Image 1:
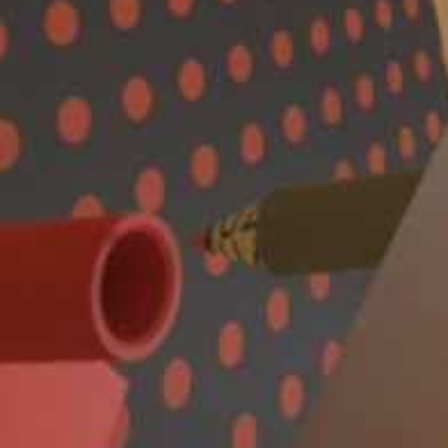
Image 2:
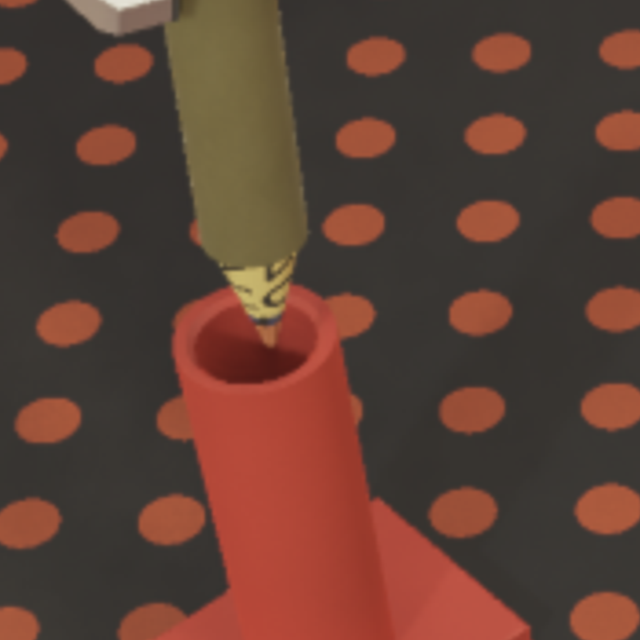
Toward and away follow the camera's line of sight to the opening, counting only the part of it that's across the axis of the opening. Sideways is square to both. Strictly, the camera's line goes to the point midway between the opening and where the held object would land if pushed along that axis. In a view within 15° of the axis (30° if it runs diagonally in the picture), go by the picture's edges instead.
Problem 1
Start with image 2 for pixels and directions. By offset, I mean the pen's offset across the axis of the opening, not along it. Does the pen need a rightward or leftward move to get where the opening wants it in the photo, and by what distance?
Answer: Leftward, 1.4 mm

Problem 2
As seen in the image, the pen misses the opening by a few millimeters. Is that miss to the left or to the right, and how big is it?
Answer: To the right, 1.4 mm

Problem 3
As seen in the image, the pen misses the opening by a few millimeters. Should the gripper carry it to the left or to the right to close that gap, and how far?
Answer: To the left, 1.4 mm

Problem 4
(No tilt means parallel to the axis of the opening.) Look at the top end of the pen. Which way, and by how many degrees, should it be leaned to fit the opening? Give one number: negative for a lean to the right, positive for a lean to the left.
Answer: +2°

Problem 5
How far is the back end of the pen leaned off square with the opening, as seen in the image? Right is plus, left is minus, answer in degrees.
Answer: 2°

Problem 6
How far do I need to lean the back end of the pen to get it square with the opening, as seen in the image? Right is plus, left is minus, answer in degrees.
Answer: -2°

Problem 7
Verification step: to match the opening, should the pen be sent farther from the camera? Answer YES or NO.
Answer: YES

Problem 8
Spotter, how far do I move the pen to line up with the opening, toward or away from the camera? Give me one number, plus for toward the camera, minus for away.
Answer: -6.1 mm

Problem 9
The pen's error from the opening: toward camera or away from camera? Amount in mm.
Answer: Toward camera, 6.1 mm.
